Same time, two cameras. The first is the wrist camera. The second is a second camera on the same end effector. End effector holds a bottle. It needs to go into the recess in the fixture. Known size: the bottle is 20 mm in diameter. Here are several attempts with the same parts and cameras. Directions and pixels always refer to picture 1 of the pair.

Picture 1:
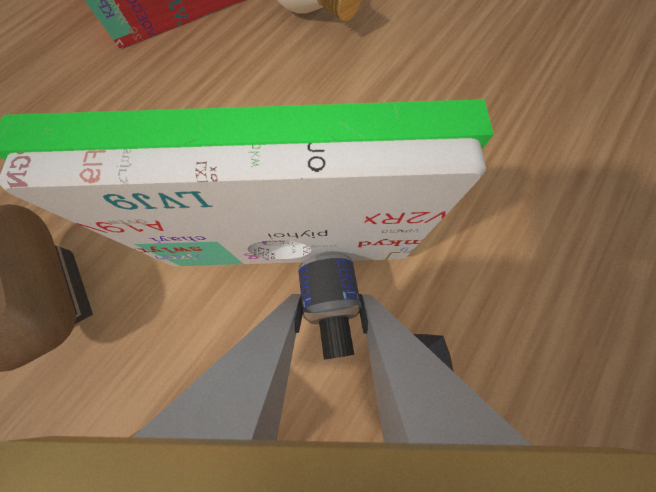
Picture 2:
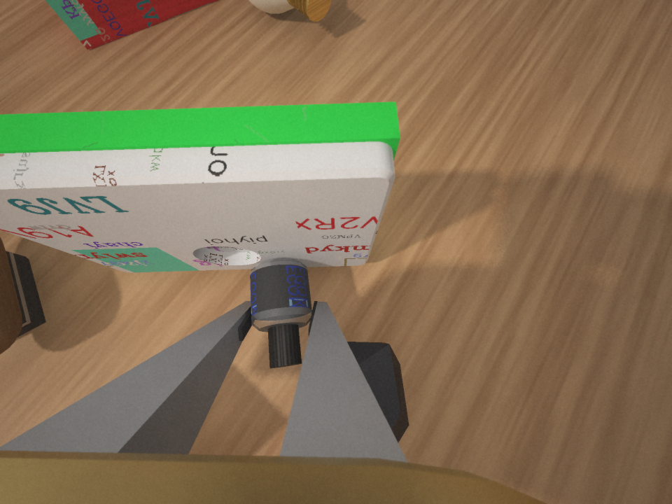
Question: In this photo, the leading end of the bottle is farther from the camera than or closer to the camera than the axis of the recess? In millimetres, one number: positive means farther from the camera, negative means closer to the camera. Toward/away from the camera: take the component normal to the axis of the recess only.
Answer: 7.7
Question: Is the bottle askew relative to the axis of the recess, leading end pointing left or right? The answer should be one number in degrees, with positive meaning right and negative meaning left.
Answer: -6
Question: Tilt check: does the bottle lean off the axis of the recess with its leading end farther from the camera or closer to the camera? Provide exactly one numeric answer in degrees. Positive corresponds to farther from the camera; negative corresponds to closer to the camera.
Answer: 5
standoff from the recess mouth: 1.3 mm

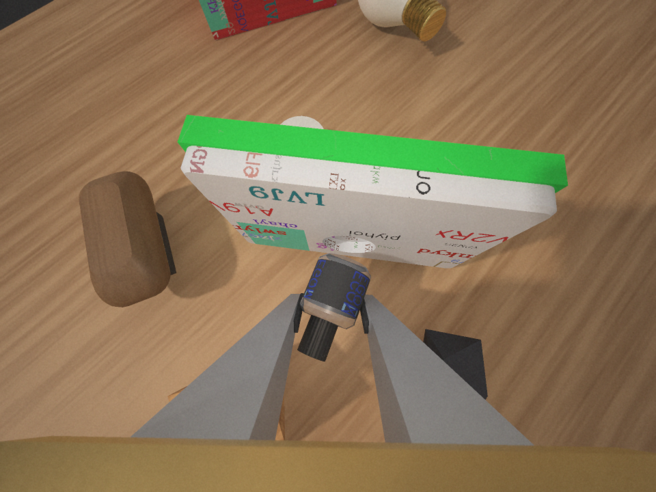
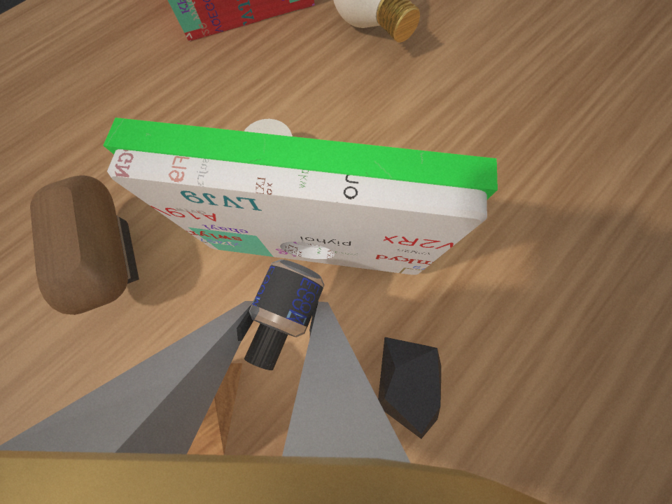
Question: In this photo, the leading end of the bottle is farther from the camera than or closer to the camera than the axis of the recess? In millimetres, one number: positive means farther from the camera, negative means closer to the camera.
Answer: -7.0
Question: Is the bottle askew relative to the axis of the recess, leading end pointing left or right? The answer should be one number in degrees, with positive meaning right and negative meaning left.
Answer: 14
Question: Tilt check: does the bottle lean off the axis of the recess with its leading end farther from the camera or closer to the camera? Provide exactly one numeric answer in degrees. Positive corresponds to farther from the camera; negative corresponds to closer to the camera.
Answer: 1
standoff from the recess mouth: 9.0 mm

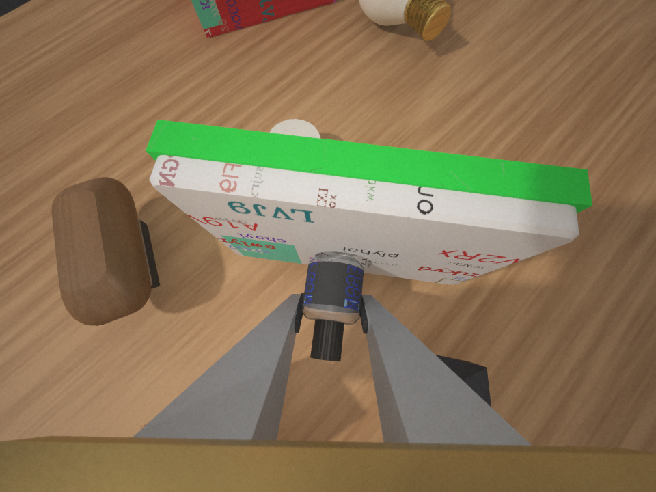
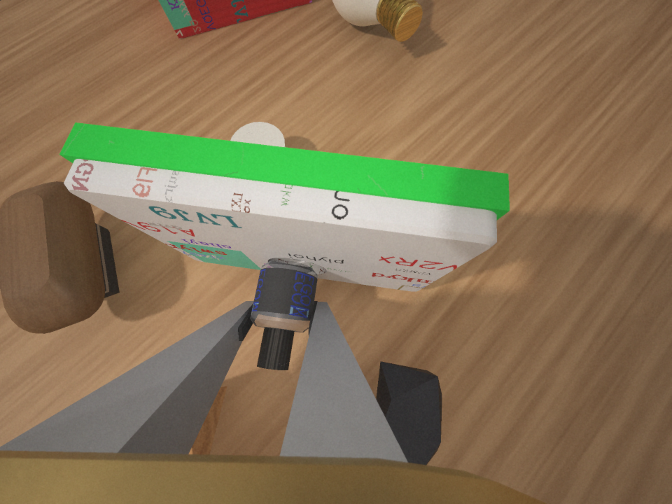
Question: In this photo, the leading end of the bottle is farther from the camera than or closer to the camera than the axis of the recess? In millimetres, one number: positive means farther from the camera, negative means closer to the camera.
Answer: 0.0
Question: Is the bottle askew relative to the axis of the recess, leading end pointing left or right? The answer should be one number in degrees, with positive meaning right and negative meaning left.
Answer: -1
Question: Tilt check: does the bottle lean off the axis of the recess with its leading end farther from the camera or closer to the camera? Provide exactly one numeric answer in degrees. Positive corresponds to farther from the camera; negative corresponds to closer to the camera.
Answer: 2
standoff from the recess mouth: 0.4 mm

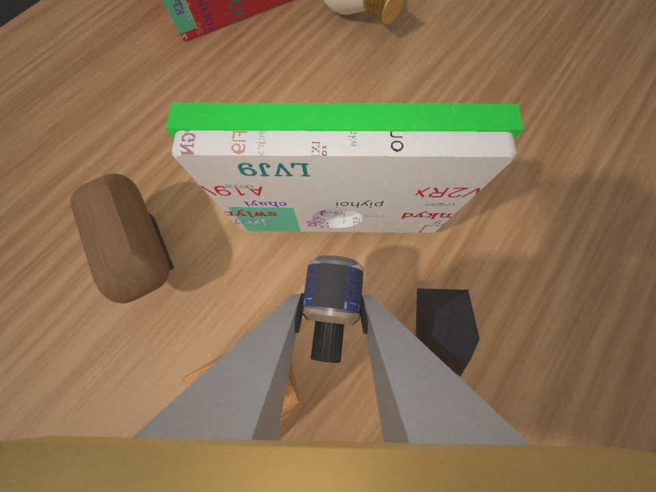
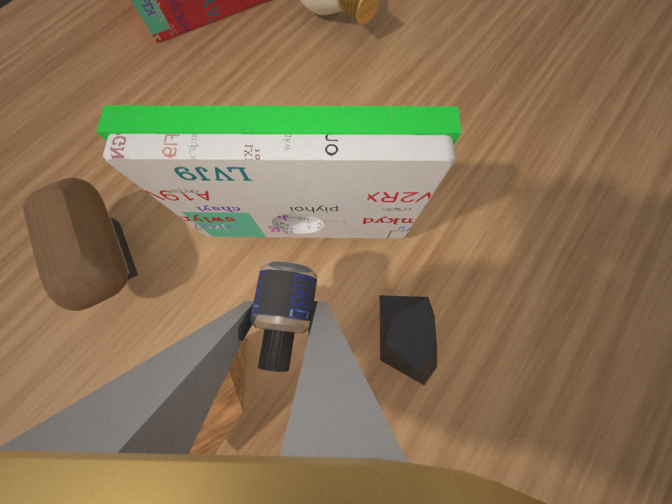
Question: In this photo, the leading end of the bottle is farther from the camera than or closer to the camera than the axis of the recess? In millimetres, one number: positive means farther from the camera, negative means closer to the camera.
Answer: -10.2
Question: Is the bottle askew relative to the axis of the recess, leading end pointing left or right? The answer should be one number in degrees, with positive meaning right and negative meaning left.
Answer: 6
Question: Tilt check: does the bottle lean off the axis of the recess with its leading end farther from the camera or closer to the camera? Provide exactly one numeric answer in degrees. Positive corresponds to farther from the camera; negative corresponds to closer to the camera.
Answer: -1
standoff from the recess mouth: 20.5 mm

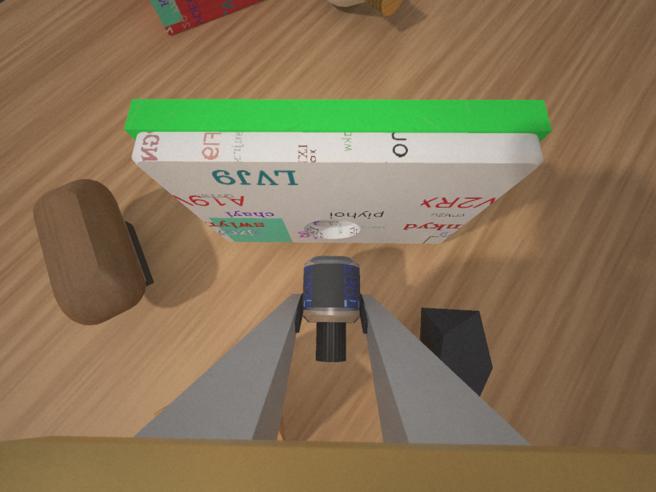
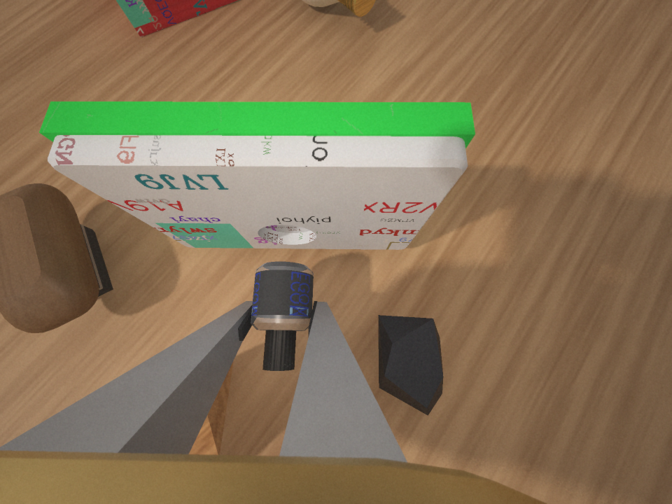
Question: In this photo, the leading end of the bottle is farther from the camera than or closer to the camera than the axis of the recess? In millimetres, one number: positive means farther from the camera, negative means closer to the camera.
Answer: 0.0
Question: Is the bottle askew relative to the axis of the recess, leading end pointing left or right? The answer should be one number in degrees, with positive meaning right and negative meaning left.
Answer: 0
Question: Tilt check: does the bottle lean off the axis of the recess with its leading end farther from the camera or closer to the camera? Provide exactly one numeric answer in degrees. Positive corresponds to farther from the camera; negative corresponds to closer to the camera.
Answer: 0
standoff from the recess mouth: 11.8 mm

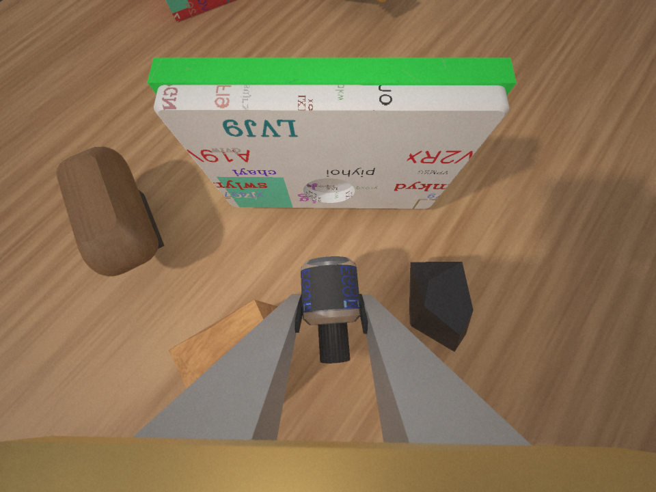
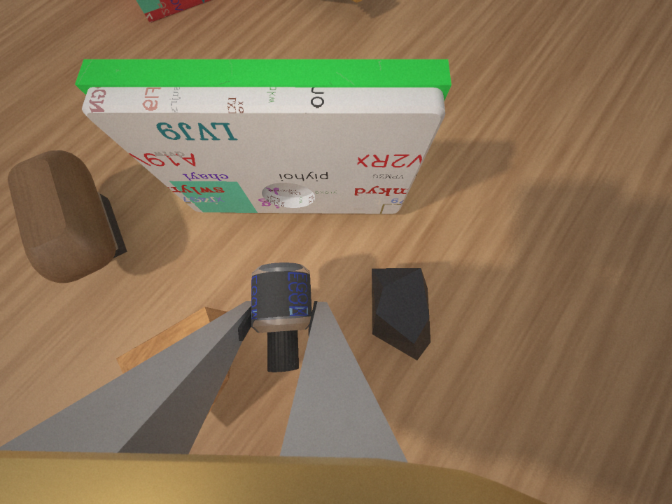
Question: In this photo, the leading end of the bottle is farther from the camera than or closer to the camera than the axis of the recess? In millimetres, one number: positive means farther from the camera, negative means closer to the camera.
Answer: -5.1
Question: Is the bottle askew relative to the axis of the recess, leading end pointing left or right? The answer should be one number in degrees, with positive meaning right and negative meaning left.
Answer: -5
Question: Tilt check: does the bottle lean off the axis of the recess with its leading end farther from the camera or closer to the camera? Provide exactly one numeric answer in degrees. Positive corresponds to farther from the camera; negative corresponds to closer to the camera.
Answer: -2
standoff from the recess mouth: 30.6 mm
